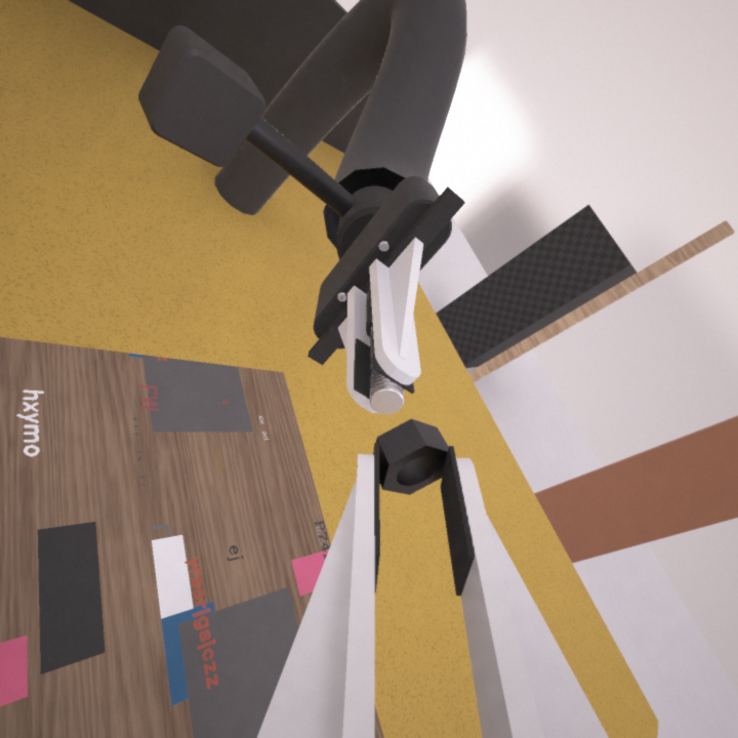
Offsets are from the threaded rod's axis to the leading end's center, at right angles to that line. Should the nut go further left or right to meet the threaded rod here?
left
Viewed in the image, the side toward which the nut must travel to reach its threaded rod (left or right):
Left
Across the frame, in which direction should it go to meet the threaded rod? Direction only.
left
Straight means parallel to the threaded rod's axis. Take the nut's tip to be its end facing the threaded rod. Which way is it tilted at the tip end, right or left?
left
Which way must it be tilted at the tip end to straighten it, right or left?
right
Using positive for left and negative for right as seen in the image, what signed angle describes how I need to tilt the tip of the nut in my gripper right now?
-19°
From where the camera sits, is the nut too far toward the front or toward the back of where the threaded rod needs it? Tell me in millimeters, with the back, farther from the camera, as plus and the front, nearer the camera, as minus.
-2.7 mm
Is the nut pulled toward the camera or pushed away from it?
pulled
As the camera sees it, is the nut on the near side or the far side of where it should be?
the near side
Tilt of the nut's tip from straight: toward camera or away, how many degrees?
Toward, 6°
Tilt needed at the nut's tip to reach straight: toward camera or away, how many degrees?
Away, 6°
